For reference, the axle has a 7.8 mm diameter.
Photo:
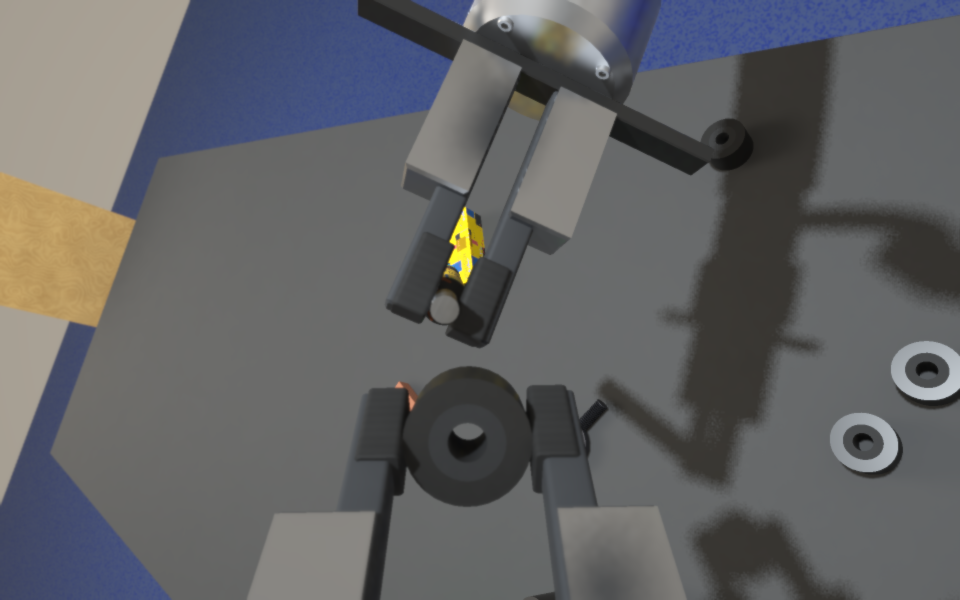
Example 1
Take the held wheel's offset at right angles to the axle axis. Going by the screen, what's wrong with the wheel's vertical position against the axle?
It's low
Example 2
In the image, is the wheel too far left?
No
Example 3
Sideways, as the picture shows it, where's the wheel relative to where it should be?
Too far right
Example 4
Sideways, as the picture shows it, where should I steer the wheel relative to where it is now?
Further left
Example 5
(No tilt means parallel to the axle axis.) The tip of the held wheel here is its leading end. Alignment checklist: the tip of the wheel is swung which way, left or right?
right
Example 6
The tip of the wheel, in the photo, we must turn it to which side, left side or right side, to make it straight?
left
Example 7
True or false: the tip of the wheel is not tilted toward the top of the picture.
True
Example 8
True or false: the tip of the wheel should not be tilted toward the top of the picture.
False
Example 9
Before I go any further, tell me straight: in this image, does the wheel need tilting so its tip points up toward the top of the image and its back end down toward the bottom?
Yes
